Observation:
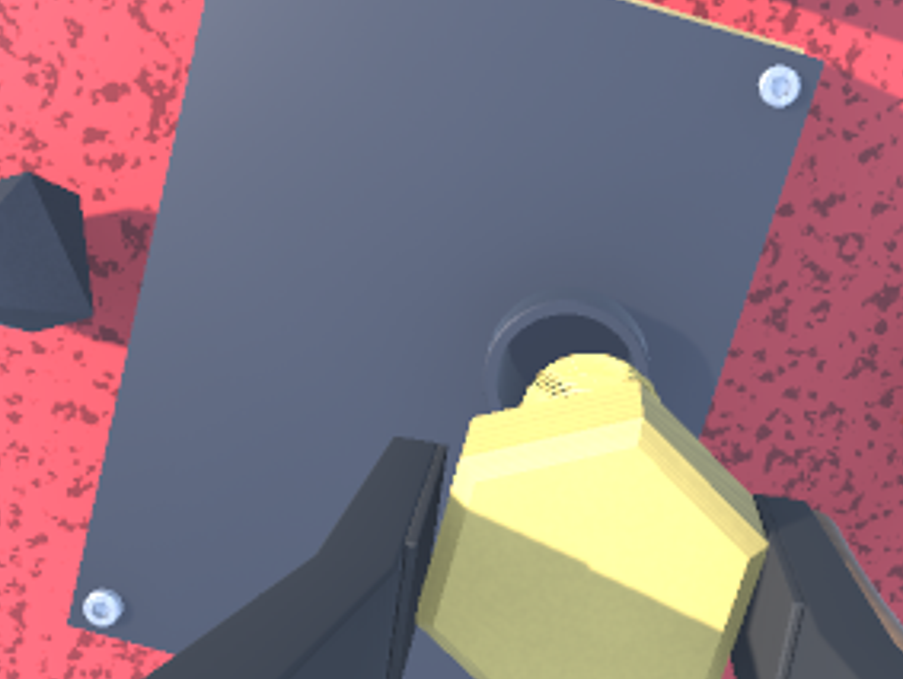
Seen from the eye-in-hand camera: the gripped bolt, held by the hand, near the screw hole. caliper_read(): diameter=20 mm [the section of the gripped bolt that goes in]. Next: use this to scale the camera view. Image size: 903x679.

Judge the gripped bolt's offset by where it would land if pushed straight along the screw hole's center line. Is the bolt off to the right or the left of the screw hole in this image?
The right

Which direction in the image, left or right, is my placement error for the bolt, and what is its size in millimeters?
Right, 4 mm

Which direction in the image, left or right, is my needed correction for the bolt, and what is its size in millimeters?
Left, 4 mm
